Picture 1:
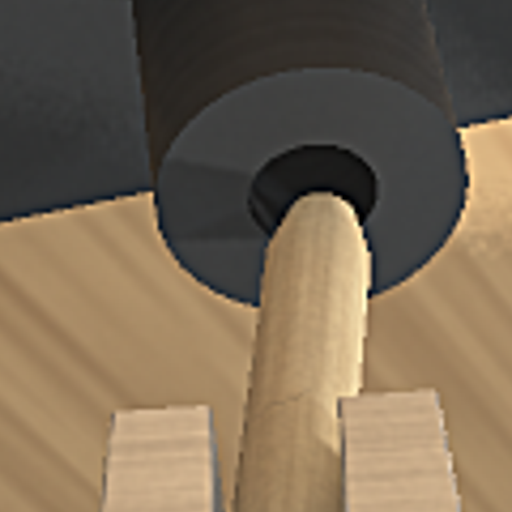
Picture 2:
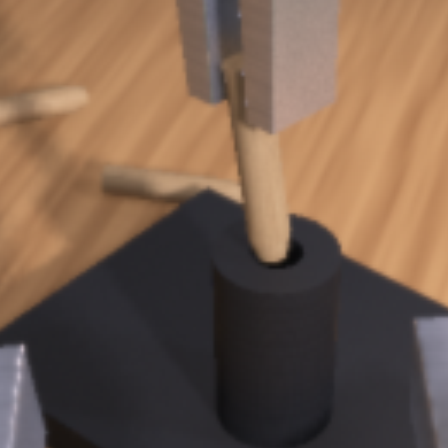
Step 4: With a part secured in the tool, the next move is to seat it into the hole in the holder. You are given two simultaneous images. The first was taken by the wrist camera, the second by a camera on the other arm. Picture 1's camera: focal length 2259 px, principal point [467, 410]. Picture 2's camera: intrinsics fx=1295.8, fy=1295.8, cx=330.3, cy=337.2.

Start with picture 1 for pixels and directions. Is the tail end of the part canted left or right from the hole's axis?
left
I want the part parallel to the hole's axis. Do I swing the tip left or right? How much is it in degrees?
left, 11°
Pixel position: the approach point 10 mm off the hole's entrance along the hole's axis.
[330, 285]
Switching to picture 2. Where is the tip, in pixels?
[272, 254]
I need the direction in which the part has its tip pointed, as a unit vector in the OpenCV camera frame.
[0.09, 0.82, 0.56]
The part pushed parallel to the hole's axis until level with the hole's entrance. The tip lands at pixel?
[272, 257]
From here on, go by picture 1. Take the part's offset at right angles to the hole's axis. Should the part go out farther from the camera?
No
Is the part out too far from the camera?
Yes
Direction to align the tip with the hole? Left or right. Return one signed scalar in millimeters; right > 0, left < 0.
-0.4
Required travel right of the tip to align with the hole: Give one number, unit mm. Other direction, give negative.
-0.4
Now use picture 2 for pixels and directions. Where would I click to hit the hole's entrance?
[277, 251]
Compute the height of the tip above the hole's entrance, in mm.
0.6 mm
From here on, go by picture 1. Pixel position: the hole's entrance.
[313, 195]
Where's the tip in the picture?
[322, 219]
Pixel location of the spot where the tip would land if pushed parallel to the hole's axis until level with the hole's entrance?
[321, 213]
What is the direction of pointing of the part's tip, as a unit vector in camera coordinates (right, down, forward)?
[0.03, -0.71, 0.70]
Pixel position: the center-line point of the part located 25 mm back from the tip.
[295, 463]
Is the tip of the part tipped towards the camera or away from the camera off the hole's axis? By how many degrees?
away, 1°
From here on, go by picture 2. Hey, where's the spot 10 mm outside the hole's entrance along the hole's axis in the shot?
[278, 207]
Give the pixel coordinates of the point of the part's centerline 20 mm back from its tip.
[258, 153]
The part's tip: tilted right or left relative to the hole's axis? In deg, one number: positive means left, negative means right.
-8
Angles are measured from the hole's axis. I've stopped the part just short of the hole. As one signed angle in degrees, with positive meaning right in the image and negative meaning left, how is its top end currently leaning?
-8°
